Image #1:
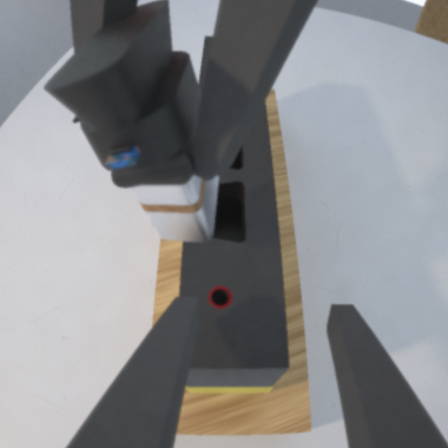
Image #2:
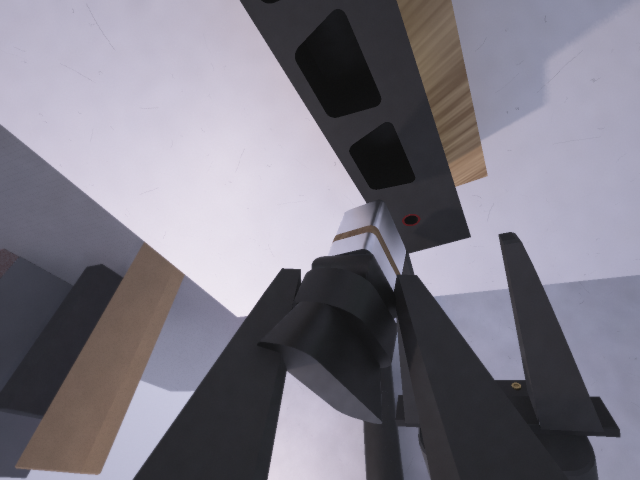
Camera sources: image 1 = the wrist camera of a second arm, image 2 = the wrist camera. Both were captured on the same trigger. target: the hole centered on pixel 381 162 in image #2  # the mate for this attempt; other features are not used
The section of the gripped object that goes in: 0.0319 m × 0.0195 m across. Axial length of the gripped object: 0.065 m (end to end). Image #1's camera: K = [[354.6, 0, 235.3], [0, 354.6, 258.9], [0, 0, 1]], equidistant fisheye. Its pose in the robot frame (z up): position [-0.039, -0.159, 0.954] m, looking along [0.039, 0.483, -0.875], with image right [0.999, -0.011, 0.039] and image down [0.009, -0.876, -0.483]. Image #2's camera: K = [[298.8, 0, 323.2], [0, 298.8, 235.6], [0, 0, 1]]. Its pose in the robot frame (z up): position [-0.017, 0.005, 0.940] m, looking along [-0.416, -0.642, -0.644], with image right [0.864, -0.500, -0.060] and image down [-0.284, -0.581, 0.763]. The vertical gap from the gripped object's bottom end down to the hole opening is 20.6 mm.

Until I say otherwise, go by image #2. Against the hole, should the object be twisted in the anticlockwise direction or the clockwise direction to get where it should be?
anticlockwise

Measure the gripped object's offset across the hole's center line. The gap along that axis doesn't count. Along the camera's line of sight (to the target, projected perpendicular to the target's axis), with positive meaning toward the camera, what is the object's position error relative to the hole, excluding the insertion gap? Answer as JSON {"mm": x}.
{"mm": -18.4}

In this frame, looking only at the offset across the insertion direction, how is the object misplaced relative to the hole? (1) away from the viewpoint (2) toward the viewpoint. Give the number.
1
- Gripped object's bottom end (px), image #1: (189, 210)
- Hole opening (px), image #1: (221, 209)
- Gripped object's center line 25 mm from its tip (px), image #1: (166, 154)
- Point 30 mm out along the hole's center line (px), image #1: (221, 159)
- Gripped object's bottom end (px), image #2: (374, 228)
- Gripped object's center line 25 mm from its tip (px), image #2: (360, 276)
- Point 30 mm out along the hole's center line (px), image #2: (387, 213)
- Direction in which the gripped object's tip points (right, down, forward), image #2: [0.32, -0.73, 0.60]
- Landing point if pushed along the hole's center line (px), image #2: (372, 196)
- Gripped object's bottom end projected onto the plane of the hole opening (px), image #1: (193, 241)
